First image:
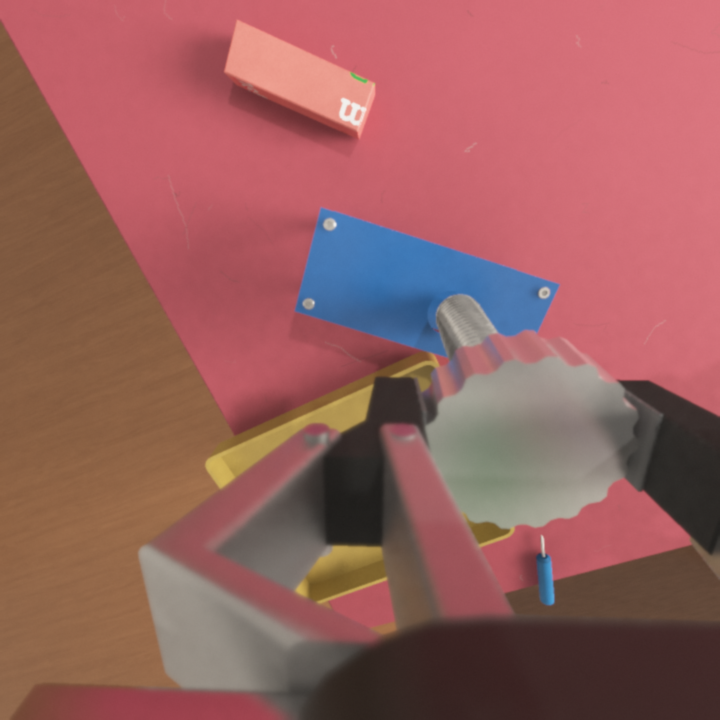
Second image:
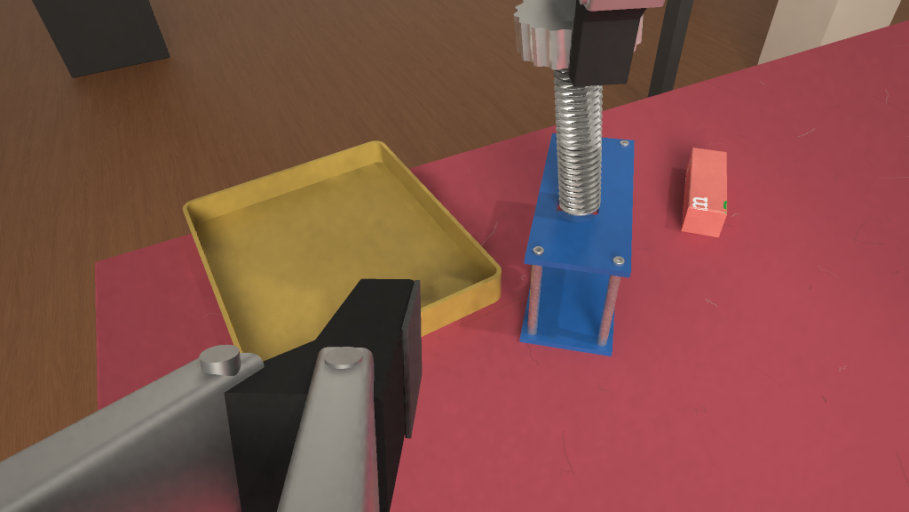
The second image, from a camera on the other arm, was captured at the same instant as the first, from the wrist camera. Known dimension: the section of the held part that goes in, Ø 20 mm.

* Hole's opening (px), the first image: [450, 314]
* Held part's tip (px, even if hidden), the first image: [457, 315]
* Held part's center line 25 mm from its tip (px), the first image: [468, 336]
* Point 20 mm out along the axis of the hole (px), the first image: [459, 324]
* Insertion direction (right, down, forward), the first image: [0.04, -0.33, 0.94]
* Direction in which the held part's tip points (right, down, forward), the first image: [0.06, -0.43, 0.90]
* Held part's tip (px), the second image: [579, 204]
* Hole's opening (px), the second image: [576, 208]
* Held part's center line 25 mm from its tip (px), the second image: [579, 160]
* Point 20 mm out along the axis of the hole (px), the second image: [581, 174]
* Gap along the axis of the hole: 0.43 cm
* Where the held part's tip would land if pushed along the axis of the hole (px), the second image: [578, 211]
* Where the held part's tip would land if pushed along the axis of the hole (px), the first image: [455, 312]
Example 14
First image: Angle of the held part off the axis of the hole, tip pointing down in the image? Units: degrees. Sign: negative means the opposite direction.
-6
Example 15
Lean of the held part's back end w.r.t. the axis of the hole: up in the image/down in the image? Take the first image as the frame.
Down
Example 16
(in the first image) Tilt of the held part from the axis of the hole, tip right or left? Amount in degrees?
1° right
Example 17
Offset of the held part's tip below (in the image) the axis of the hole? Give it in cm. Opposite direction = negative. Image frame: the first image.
-0.05
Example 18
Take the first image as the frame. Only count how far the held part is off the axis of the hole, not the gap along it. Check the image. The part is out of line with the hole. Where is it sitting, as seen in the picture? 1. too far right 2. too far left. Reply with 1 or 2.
1
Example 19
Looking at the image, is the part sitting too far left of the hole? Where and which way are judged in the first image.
No
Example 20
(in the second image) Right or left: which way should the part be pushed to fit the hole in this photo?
It should be pushed to the left.
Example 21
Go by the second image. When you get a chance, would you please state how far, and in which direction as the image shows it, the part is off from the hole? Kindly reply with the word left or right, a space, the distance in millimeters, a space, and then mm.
right 1.1 mm
